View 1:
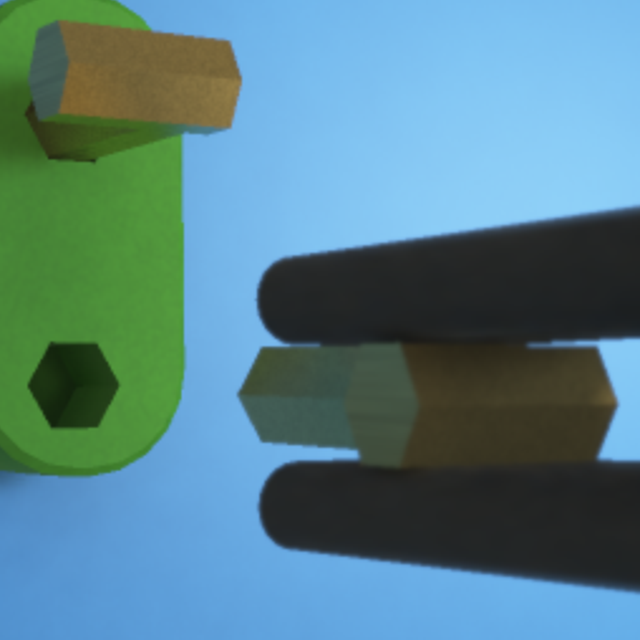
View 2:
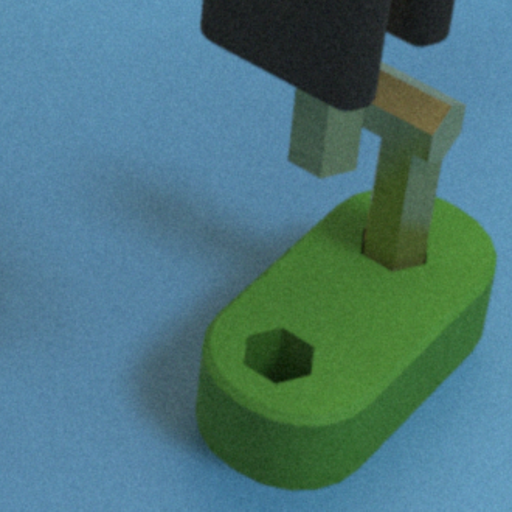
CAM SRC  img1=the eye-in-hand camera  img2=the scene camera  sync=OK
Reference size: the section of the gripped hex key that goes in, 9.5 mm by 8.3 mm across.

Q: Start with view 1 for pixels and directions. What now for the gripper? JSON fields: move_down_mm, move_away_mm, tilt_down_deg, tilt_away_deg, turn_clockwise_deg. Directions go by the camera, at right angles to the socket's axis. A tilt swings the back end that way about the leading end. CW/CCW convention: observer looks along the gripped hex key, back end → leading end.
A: {"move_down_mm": -1.4, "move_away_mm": -3.0, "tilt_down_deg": -2, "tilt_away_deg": 0, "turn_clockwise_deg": 0}
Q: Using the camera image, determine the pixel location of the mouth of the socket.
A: (74, 385)
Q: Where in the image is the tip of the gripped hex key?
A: (282, 394)
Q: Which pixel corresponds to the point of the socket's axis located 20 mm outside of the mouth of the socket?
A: (158, 382)
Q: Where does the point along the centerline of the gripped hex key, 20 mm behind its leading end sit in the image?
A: (407, 398)
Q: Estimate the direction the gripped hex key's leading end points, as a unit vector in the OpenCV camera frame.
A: [-0.57, -0.02, 0.82]
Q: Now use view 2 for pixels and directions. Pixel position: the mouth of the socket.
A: (278, 355)
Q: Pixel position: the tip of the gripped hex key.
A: (322, 155)
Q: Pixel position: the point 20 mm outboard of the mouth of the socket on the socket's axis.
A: (293, 246)
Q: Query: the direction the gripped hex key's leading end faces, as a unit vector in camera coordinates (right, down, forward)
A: [0.02, 0.79, 0.61]
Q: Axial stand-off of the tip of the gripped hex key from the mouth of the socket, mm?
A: 38.3 mm
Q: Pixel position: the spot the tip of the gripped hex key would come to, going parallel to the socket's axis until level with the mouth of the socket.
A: (292, 372)
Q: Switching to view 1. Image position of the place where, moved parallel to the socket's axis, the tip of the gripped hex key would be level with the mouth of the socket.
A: (101, 397)
